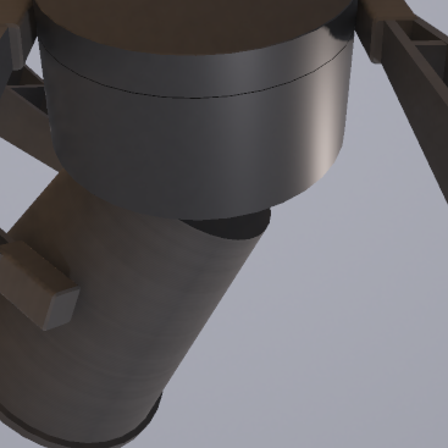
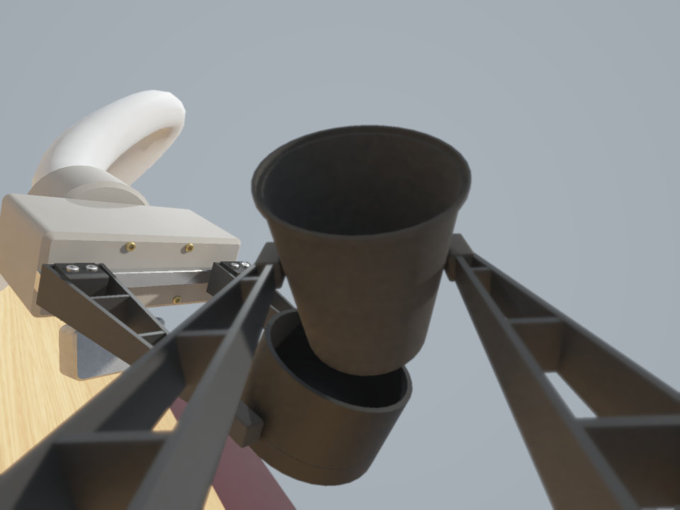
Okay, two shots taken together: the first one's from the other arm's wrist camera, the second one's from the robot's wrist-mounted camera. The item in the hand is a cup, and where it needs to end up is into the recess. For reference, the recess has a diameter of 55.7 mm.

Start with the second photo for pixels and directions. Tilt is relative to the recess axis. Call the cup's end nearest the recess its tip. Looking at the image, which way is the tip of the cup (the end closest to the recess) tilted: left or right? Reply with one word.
right

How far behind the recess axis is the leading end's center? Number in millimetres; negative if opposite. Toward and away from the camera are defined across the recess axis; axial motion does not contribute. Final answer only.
-3.6

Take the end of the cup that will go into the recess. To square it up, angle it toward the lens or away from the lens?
Toward the lens

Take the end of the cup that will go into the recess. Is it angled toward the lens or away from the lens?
Away from the lens
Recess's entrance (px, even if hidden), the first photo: [197, 116]
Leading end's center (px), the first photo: [191, 164]
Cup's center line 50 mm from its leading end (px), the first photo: [82, 310]
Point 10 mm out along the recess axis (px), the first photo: [197, 154]
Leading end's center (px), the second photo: [366, 325]
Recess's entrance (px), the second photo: [340, 353]
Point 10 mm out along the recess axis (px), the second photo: [351, 332]
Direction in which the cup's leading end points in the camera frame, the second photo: [0.06, 0.76, 0.65]
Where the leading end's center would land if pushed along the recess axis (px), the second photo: [347, 362]
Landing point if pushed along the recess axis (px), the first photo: [189, 102]
